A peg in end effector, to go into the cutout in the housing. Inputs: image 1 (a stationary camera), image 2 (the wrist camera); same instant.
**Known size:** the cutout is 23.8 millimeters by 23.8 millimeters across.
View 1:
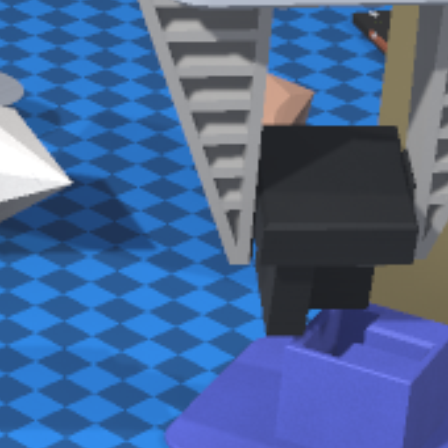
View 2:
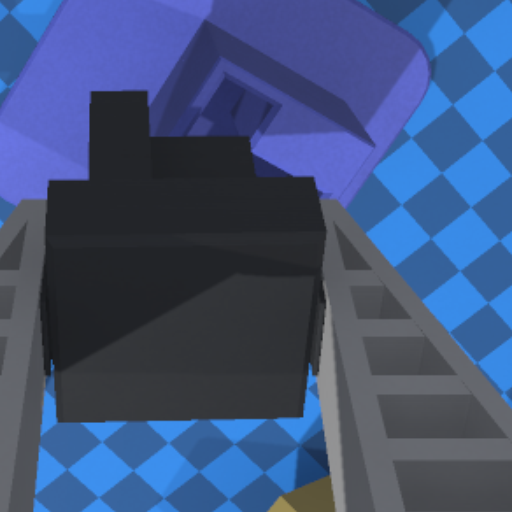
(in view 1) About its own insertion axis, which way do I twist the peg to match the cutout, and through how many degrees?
Clockwise, through 32 degrees.
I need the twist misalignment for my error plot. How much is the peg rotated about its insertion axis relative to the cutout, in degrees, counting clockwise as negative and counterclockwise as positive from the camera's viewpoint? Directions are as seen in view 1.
32°
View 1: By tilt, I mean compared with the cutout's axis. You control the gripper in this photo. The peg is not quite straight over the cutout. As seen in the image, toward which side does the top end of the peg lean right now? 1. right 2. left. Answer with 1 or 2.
1
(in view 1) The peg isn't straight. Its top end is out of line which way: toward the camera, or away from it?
toward
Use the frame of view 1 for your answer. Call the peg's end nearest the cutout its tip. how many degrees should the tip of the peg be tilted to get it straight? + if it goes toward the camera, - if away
+16°
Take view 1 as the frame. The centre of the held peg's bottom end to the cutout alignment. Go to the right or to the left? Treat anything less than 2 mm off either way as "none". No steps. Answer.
Right
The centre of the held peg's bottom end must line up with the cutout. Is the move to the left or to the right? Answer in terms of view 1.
Right
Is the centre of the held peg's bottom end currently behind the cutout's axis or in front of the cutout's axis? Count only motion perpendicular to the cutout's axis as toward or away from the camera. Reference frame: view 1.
Behind
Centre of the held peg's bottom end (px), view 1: x=312, y=302
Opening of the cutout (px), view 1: x=372, y=336
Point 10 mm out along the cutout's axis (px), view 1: x=377, y=295
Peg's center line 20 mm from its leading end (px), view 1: x=322, y=236
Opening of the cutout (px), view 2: x=248, y=179
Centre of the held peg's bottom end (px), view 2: x=169, y=149
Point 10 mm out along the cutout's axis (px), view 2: x=258, y=204
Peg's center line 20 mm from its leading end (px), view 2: x=176, y=239
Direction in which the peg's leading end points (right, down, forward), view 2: [-0.03, -0.60, 0.80]
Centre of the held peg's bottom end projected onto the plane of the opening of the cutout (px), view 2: x=167, y=139
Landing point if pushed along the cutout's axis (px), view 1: x=310, y=319
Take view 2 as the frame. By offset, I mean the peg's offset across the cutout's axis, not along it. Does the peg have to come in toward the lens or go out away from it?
out
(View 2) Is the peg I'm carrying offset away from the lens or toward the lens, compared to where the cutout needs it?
It's offset toward the lens.
